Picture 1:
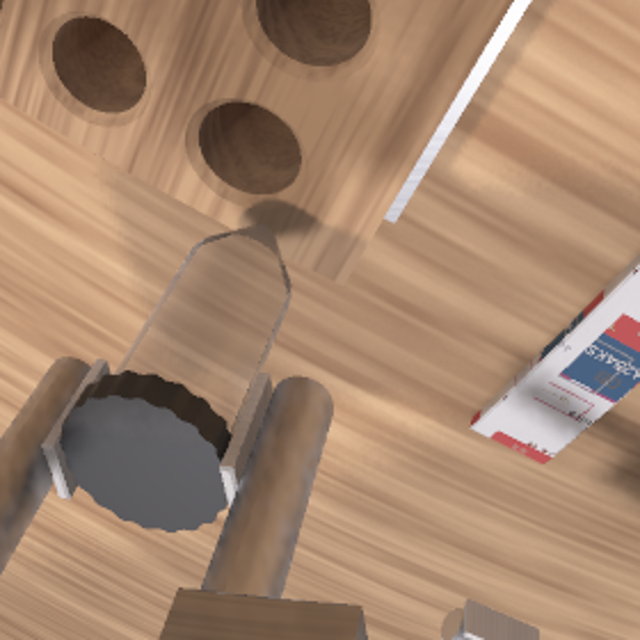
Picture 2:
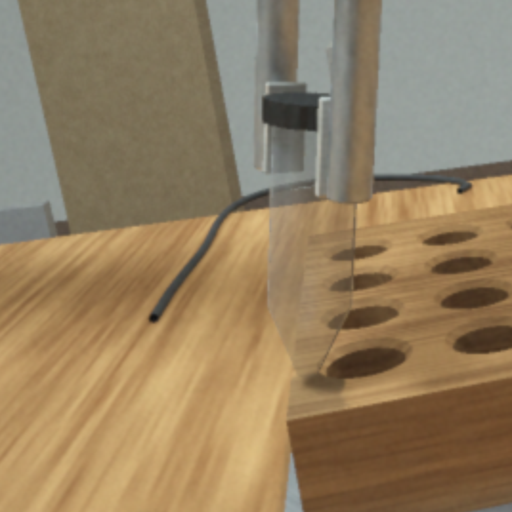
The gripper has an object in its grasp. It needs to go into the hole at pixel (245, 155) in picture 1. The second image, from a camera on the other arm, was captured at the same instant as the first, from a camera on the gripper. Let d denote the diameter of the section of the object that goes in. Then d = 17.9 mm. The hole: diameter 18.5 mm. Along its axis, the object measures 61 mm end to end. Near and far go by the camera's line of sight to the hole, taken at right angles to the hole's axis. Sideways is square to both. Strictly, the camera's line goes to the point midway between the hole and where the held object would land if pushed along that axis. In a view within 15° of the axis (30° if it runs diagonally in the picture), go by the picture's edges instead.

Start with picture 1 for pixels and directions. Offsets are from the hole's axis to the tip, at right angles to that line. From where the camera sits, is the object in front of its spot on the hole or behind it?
behind
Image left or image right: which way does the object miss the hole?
Image right
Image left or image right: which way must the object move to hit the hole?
Image left
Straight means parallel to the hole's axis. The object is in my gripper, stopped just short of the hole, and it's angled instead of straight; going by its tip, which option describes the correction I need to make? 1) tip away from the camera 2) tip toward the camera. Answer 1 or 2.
2
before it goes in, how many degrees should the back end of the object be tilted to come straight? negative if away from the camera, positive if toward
-11°
